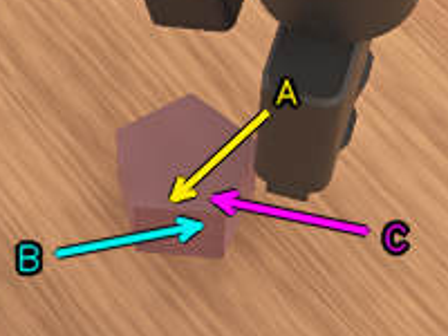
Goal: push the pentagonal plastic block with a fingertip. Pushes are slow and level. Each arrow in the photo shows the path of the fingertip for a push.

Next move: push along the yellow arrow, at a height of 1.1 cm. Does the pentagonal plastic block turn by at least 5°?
No
